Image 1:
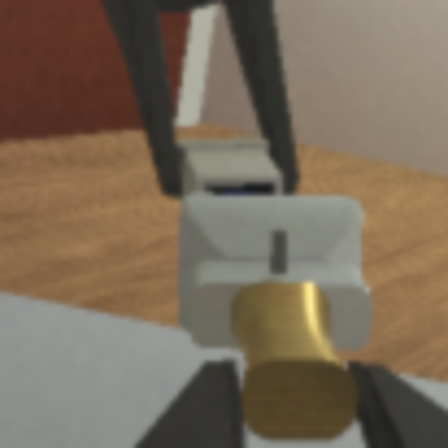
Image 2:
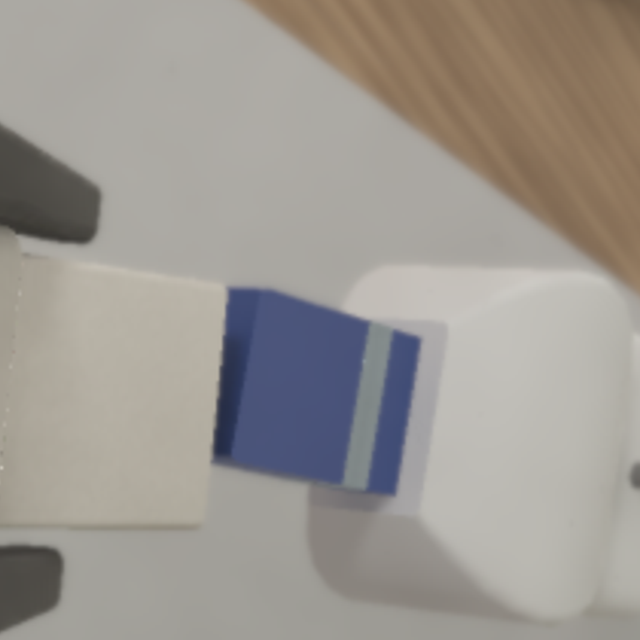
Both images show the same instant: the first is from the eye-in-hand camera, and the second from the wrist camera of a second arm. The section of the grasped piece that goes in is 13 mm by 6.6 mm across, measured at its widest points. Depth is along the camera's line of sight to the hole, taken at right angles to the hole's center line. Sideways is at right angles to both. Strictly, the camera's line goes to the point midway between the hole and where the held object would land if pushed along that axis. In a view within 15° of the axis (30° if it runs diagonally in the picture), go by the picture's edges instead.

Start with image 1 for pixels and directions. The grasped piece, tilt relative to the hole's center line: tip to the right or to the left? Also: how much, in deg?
Right, 5°
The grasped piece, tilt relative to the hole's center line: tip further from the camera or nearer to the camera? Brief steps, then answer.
If it were straight, the grasped piece would be seen about 21° from end-on
It's seen about 16° from end-on
Its tail end leans 21 - 16 = 5° nearer to the camera, so its tip points further from the camera
So: Further
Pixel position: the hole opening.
[239, 203]
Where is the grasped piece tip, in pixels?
[257, 210]
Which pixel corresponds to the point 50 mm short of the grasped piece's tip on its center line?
[276, 300]
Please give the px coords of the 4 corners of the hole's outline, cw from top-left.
[206, 187], [272, 186], [271, 219], [205, 220]
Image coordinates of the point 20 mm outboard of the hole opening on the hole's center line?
[257, 237]
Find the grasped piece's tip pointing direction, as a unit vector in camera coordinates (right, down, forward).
[0.00, -0.16, 0.99]
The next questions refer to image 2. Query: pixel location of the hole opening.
[160, 402]
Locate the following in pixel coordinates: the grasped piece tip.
[213, 370]
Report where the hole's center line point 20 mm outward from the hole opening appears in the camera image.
[337, 416]
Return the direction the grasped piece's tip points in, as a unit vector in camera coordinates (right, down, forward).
[-0.46, -0.21, -0.86]
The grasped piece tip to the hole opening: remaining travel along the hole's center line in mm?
5.0 mm
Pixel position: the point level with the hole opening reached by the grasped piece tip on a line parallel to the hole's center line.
[165, 365]
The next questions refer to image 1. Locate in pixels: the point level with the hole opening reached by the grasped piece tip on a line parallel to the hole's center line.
[252, 202]
